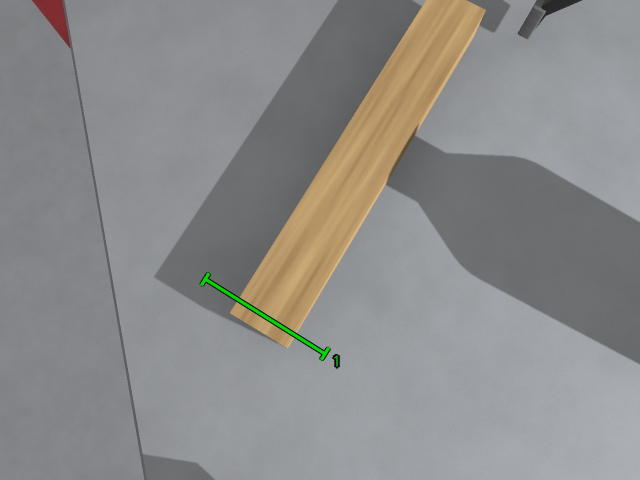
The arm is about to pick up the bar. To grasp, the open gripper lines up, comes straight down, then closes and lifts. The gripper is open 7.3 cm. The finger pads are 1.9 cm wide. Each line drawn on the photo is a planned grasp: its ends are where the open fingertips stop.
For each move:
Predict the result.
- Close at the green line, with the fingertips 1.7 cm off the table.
It's held firmly, and lifts cleanly.
